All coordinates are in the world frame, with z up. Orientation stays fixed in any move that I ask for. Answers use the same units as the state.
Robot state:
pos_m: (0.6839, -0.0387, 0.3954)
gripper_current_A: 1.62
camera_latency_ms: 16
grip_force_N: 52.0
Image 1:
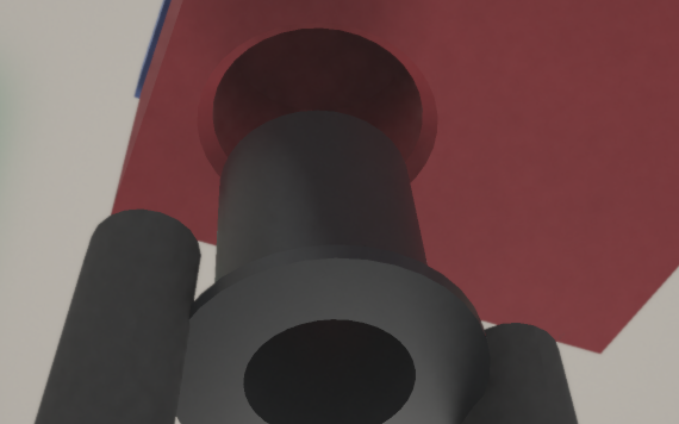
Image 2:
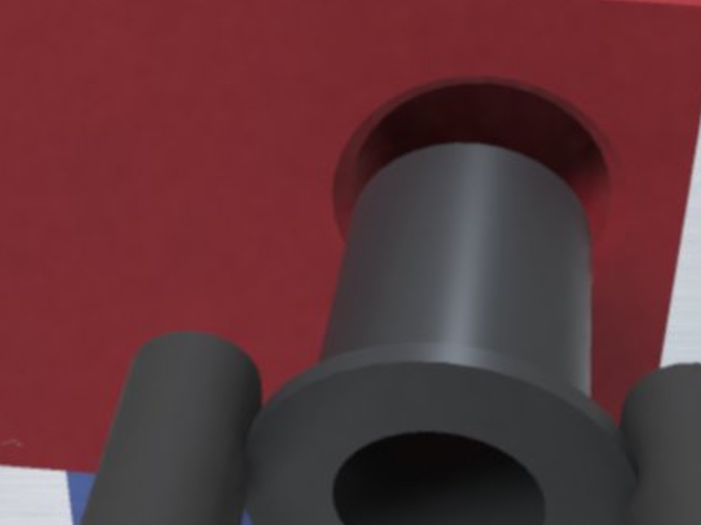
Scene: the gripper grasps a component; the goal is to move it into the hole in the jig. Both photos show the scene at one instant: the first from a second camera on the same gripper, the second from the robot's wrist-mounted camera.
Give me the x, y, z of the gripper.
(0.6839, -0.0387, 0.3954)
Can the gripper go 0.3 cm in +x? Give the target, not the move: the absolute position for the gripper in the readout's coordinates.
(0.6869, -0.0387, 0.3954)
